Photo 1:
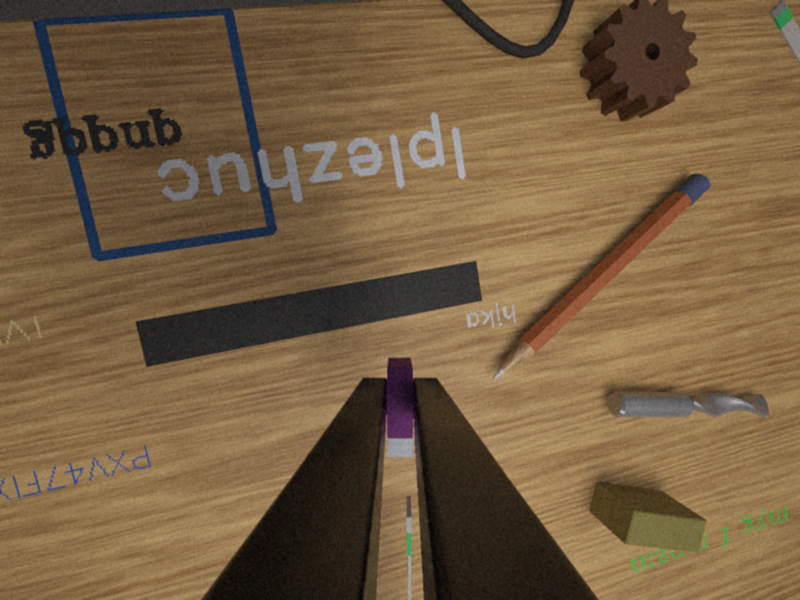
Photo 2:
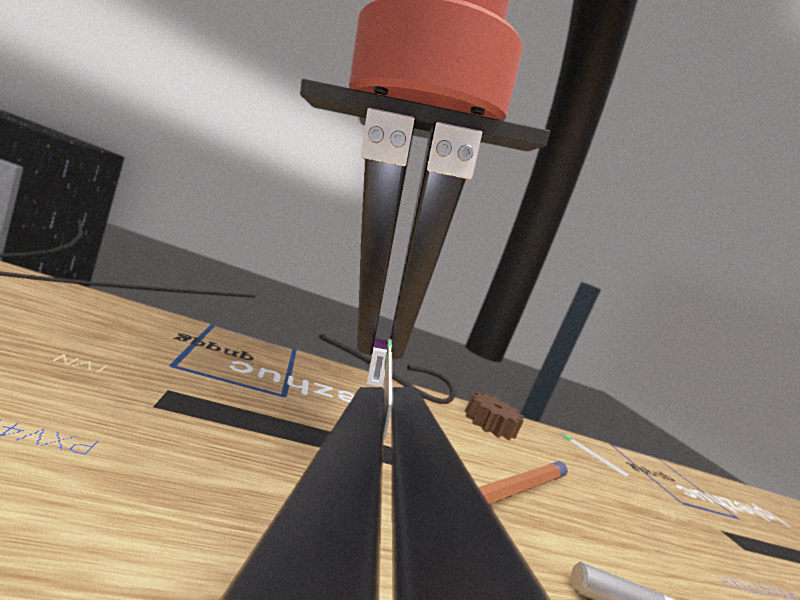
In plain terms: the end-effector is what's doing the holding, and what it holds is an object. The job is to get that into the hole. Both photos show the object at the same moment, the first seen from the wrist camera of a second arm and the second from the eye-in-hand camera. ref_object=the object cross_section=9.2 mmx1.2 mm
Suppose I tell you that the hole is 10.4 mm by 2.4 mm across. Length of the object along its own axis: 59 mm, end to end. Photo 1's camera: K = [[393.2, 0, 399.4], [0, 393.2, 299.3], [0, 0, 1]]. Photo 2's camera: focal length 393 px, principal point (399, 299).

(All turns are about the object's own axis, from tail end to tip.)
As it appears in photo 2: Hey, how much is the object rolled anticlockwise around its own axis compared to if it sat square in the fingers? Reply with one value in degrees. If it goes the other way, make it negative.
-9.4
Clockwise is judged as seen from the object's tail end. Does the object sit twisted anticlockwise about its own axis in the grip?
no
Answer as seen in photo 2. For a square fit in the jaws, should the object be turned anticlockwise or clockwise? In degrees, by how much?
9.4° anticlockwise
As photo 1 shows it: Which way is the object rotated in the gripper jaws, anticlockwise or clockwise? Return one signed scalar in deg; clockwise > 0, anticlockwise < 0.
-9.4
